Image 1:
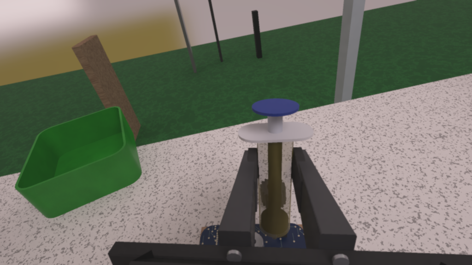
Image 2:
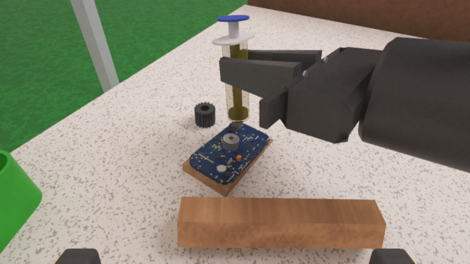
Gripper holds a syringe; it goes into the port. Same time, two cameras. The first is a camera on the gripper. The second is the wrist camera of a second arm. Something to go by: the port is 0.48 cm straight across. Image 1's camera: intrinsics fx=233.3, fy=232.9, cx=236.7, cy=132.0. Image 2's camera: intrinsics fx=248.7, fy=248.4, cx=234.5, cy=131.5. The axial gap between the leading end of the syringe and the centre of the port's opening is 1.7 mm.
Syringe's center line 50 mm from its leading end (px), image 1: [274, 181]

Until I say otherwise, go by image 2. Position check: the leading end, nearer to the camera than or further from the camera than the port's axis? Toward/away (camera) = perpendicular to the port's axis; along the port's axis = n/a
Further

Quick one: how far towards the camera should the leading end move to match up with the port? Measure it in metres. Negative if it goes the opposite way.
0.014
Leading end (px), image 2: [239, 128]
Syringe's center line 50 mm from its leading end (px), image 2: [236, 80]
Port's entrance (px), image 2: [231, 138]
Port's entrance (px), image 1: [252, 241]
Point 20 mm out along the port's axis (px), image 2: [233, 120]
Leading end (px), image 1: [274, 237]
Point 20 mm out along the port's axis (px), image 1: [252, 225]

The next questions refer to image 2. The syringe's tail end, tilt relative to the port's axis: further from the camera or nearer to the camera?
Further

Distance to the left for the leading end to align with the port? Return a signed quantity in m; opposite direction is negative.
0.006

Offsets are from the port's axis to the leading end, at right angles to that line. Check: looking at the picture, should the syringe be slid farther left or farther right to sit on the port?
Farther left

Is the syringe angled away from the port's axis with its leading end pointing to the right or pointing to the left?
Right

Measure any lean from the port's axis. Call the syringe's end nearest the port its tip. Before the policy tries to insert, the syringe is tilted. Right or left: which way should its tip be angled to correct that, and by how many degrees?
Left, 9 degrees
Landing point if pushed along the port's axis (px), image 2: [238, 129]
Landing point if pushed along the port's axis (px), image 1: [274, 238]

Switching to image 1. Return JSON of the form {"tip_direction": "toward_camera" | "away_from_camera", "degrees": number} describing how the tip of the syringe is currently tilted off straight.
{"tip_direction": "toward_camera", "degrees": 11}
